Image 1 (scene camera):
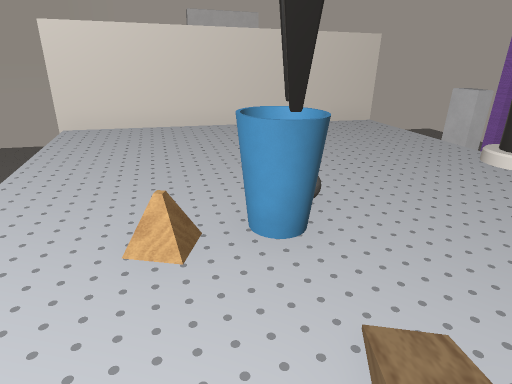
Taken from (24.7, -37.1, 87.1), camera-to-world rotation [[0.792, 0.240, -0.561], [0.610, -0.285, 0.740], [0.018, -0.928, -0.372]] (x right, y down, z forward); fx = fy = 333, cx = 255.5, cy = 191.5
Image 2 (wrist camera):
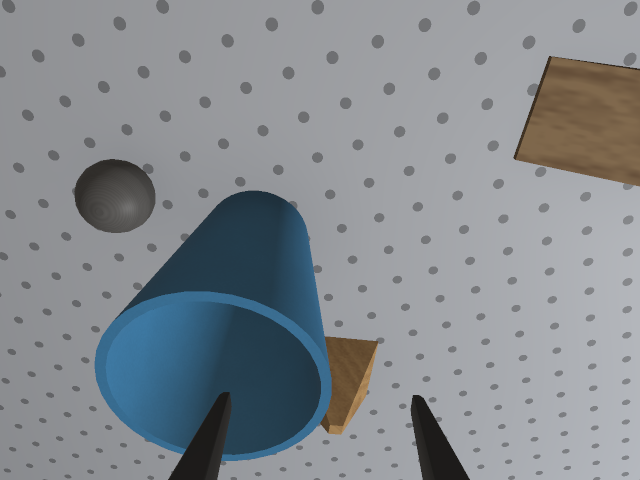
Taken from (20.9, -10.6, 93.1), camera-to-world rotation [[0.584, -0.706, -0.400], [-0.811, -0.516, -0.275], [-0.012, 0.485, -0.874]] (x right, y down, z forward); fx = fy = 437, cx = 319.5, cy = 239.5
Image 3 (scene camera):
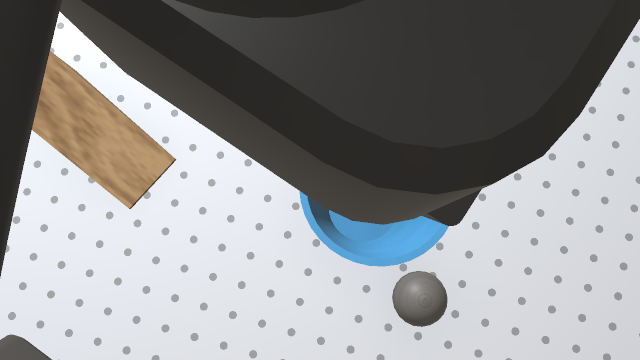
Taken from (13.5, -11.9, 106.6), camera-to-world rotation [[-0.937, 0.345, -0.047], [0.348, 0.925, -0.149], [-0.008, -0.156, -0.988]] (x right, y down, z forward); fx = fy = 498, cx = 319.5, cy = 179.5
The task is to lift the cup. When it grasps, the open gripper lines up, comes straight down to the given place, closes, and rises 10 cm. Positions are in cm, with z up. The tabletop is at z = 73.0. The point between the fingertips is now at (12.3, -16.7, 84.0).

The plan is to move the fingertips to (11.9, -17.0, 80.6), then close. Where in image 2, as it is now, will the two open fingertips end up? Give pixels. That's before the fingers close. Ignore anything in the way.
(250, 333) and (394, 335)

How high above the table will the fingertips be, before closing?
7.6 cm

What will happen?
It's held firmly, and lifts cleanly.
